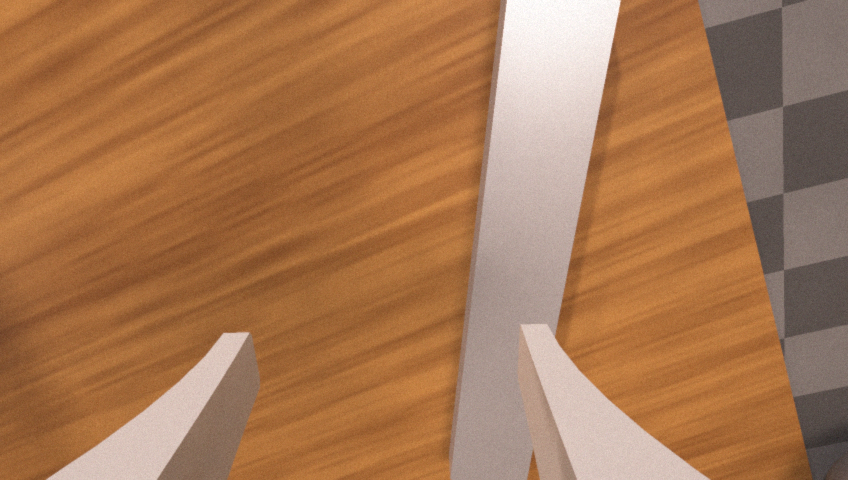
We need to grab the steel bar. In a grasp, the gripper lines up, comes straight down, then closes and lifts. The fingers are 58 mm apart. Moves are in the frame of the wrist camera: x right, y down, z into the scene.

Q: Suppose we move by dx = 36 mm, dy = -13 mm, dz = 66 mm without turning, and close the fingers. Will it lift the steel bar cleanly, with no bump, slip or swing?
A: Yes

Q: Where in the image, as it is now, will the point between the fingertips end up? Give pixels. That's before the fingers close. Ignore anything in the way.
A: (505, 275)

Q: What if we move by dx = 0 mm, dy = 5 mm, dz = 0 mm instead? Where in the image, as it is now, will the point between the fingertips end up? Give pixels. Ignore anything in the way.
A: (387, 376)

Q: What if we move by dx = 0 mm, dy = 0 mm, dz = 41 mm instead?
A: (396, 325)
